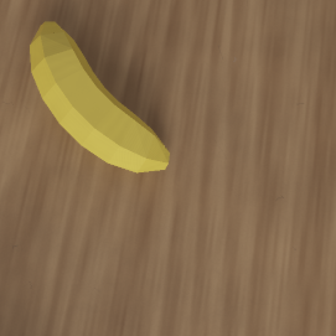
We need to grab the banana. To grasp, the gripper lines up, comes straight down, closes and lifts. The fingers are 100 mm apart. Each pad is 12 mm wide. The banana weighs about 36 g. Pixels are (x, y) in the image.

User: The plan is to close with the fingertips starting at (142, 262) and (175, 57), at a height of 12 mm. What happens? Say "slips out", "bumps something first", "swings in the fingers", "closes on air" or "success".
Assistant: slips out
